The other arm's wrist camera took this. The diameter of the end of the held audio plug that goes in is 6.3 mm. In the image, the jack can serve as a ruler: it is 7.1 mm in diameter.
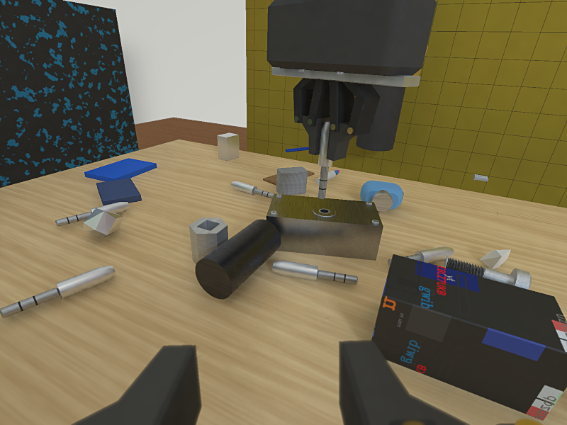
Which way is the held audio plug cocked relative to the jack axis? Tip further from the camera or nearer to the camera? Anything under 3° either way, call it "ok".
ok
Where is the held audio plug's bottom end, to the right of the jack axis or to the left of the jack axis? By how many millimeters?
left, 3.7 mm
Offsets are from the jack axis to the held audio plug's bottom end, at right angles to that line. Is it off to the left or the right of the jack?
left
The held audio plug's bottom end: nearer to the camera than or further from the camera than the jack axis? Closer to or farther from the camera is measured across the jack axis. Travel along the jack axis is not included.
further
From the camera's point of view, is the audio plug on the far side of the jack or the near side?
The far side
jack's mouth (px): x=324, y=211
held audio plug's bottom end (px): x=321, y=198
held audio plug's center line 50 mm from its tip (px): x=327, y=140
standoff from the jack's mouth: 10.2 mm
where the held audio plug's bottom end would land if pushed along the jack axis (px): x=320, y=208
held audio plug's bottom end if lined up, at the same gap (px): x=325, y=200
